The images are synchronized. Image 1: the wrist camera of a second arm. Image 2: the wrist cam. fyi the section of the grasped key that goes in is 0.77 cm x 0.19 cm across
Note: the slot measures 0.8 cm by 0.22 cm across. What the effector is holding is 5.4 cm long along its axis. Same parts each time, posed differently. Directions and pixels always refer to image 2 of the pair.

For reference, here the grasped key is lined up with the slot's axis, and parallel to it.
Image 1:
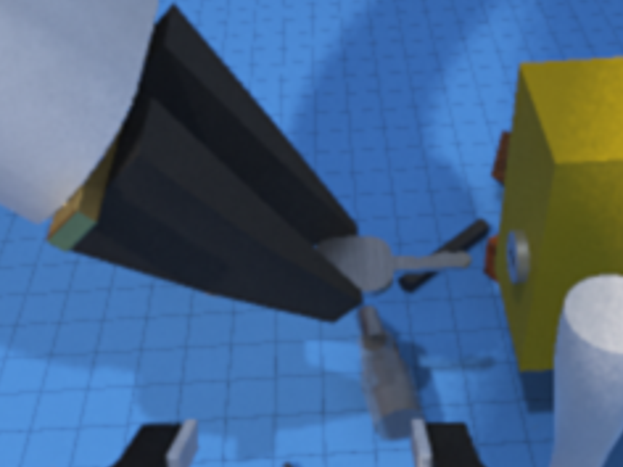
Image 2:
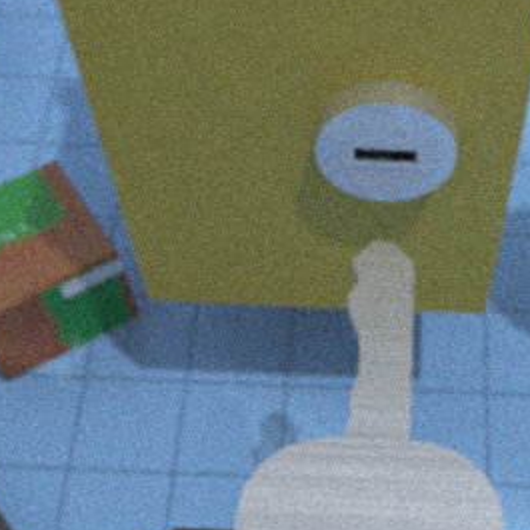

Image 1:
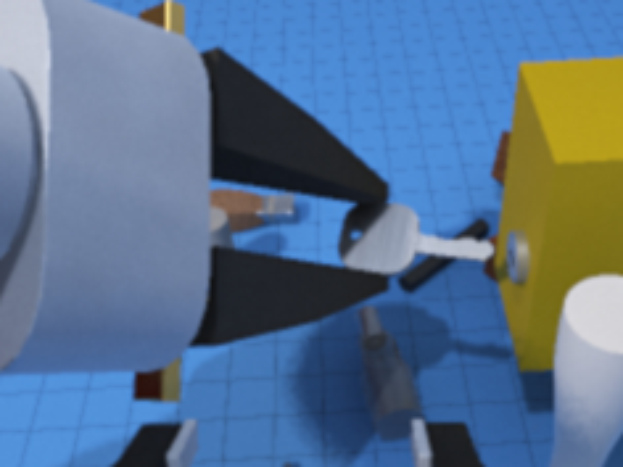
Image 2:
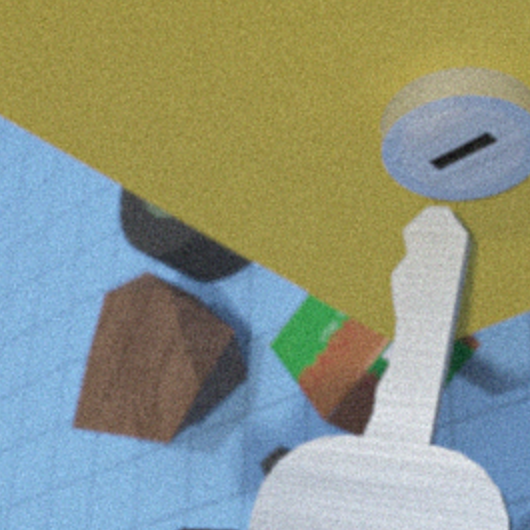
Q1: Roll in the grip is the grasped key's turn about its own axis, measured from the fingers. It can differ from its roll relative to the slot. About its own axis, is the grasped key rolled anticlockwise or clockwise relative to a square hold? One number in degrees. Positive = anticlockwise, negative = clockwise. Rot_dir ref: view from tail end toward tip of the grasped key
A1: +18

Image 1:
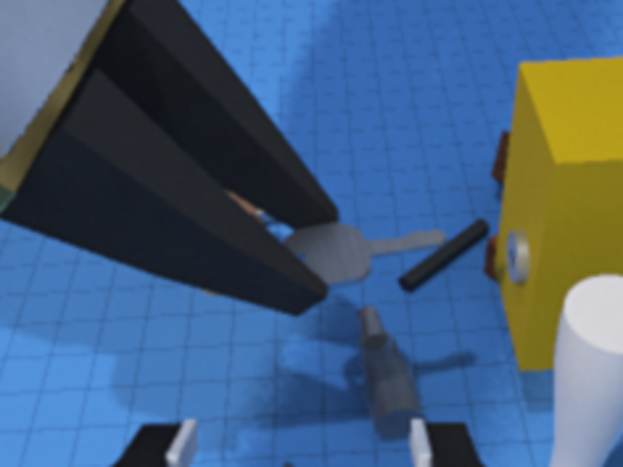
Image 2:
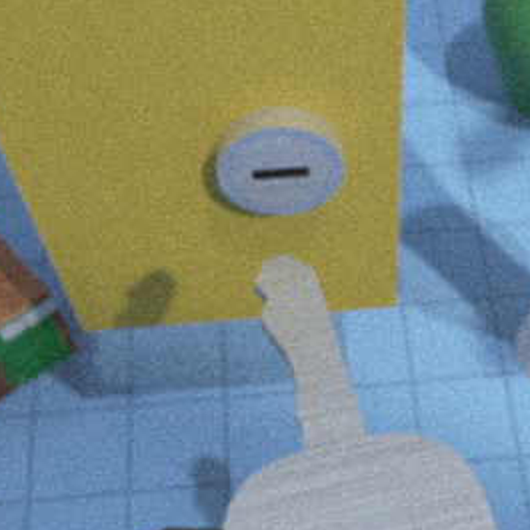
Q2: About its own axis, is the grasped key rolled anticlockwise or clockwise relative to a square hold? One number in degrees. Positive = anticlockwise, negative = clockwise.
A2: 0

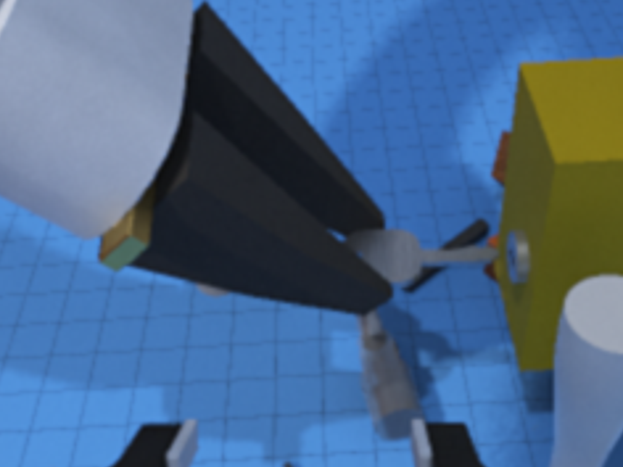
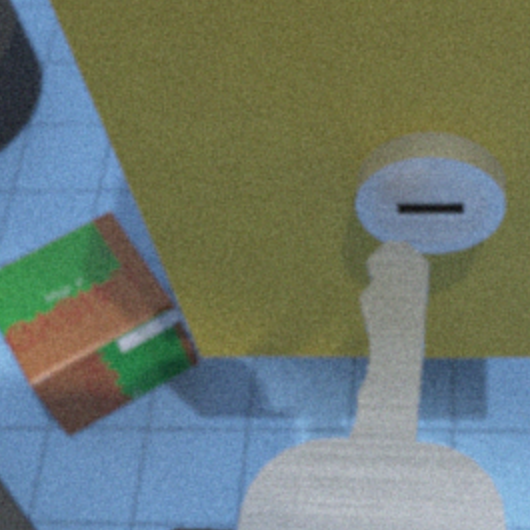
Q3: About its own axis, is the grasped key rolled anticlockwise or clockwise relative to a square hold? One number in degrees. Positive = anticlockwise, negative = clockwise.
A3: +6

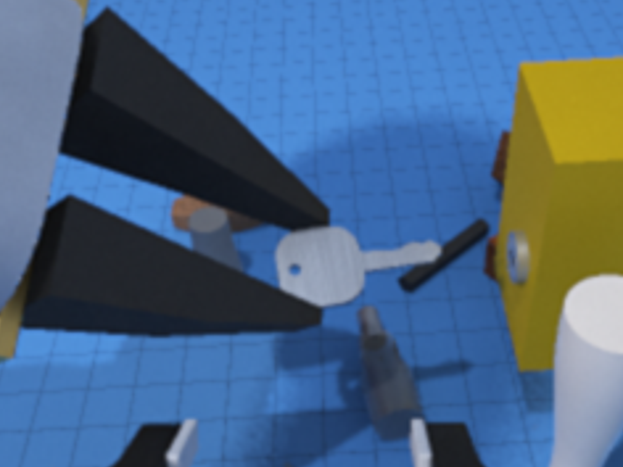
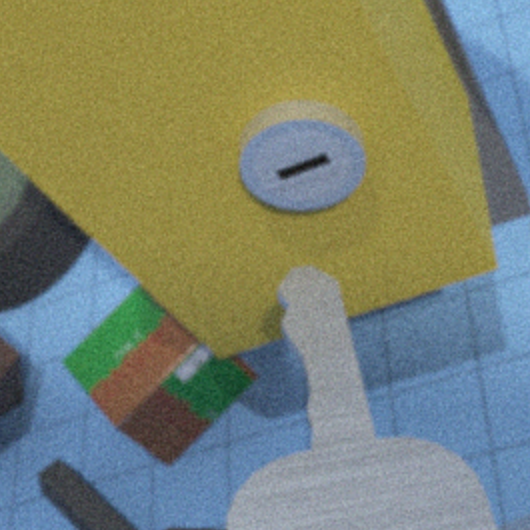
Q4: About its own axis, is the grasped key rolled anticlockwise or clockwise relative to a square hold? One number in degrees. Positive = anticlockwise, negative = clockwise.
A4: +1

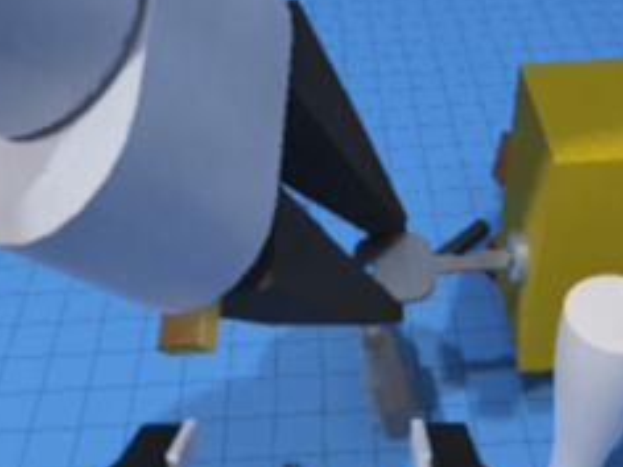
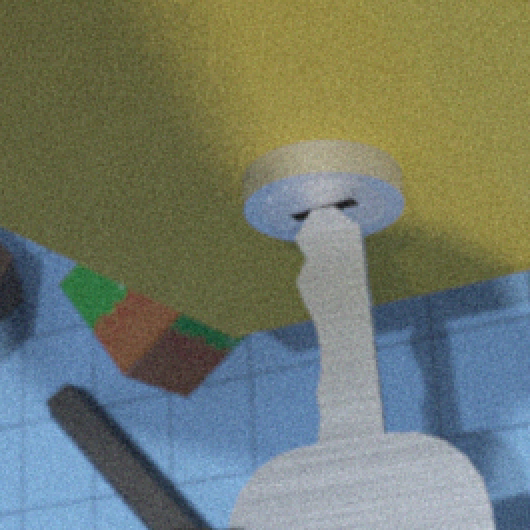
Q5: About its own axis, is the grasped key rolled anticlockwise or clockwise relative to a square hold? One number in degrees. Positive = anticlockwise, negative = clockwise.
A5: +13
